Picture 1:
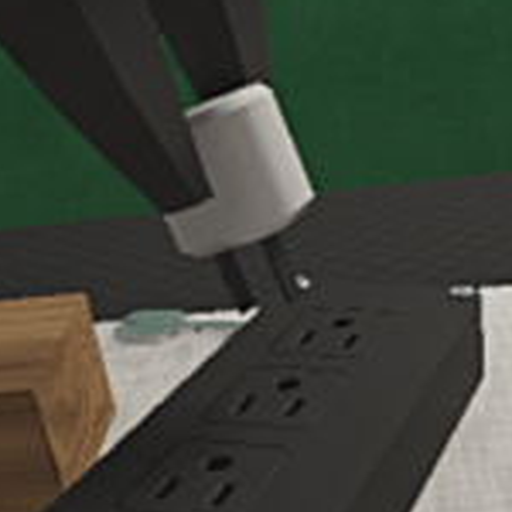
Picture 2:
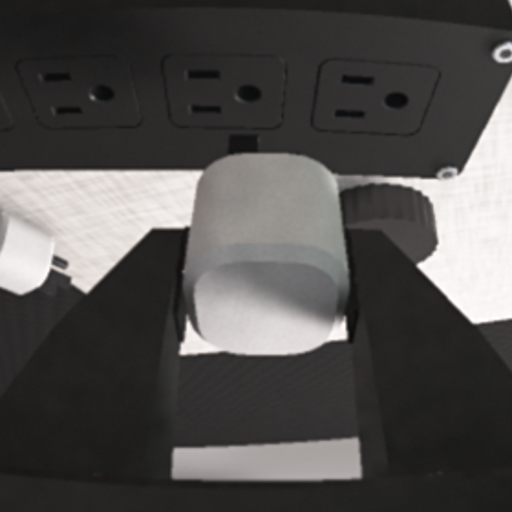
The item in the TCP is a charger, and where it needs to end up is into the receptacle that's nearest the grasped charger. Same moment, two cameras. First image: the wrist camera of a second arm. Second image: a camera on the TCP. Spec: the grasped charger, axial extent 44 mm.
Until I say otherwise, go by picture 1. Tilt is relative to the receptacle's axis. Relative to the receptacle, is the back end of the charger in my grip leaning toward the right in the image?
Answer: No
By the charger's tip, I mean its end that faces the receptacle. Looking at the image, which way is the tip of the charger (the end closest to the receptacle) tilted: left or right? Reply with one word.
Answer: right
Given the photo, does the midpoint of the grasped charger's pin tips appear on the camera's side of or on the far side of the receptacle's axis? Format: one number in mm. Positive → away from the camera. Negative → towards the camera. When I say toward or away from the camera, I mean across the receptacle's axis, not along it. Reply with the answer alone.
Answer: 10.0
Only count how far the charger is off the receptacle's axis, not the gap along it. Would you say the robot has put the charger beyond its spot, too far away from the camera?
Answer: Yes
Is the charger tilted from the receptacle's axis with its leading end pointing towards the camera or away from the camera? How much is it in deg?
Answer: 8 degrees towards
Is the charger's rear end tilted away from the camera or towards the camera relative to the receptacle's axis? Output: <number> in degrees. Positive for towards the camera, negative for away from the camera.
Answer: -8
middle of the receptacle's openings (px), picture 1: (277, 395)
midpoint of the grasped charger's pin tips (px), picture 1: (280, 296)
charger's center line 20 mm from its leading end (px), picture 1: (244, 214)
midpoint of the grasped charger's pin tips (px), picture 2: (267, 159)
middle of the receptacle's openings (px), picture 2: (224, 93)
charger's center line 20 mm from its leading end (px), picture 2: (266, 219)
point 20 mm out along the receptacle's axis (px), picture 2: (219, 158)
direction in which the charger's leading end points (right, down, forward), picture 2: [-0.04, -0.73, 0.69]
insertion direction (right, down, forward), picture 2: [-0.02, -0.89, 0.45]
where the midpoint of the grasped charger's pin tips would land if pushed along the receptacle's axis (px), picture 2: (268, 92)
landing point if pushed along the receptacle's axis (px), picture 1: (292, 374)
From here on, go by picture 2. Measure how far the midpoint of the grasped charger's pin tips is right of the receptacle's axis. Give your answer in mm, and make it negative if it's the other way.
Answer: 10.8
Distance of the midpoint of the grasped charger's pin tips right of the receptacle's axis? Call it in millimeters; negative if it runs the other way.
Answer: 10.8
